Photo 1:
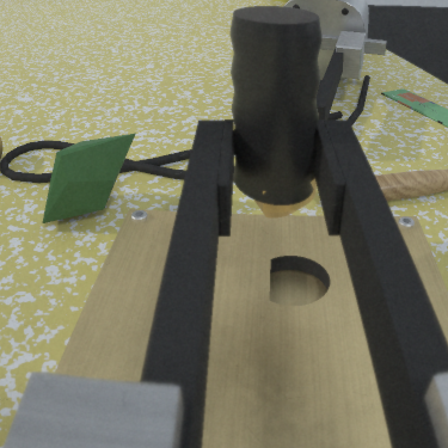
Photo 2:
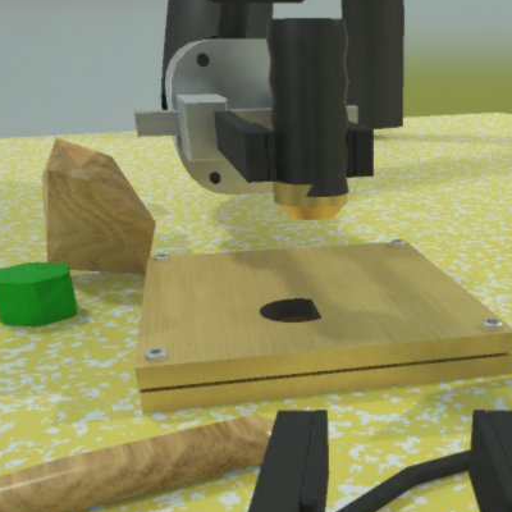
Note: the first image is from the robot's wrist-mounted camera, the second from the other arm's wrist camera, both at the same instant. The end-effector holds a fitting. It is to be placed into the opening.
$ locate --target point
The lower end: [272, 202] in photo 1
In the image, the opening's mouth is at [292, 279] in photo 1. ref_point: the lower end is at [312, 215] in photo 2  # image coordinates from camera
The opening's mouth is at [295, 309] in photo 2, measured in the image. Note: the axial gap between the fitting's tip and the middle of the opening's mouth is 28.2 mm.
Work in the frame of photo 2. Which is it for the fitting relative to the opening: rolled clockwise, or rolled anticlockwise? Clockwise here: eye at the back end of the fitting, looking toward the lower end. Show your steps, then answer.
Across its lower end, its midline runs from [296, 217] to [327, 212]
Matched to the opening, that would run from [293, 215] to [330, 214]
So it's rolled about 23° anticlockwise
So: Anticlockwise
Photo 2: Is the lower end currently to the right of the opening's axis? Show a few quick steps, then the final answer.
Lower end at [312, 215], opening at [295, 309]
Gap along the axis ≈ 28.2 mm
Pushed straight in, it lands at [315, 306]
Its miss has a component of 20.2 px to the right
Scale that way ≈ 3.18 px/mm
Offset = 20.2 / 3.18 = 6.4 mm
So: Yes
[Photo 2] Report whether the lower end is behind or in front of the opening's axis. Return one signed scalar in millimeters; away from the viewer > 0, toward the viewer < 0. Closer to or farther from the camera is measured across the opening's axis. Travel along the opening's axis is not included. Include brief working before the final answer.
Photo 2: lower end at [312, 215], opening at [295, 309]
Photo 1: lower end at [272, 202], opening at [292, 279]
Let g be the gap along the axis, d the offset away from photo 2's camera, and s the offset to the right in photo 2
s ≈ 6.4 mm
In photo 2 it looks 27.5 mm out along the axis: 0.95 g + 0.33 d - 0.01 s = 27.5
In photo 1 it looks 19.7 mm out along the axis: 0.75 g - 0.66 d + 0.05 s = 19.7
Solving: g = 28.1 mm, d = 2.6 mm
So: +2.6
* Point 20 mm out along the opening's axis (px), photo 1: [295, 225]
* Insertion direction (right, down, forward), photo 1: [0.00, 0.90, 0.43]
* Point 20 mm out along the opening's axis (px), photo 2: [292, 245]
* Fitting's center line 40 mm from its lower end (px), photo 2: [307, 60]
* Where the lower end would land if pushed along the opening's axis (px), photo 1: [269, 282]
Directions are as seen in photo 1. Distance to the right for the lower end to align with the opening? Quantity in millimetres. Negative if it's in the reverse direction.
+6.6
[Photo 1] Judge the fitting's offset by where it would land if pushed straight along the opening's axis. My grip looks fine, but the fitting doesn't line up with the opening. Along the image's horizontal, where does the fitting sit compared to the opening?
To the left of it.
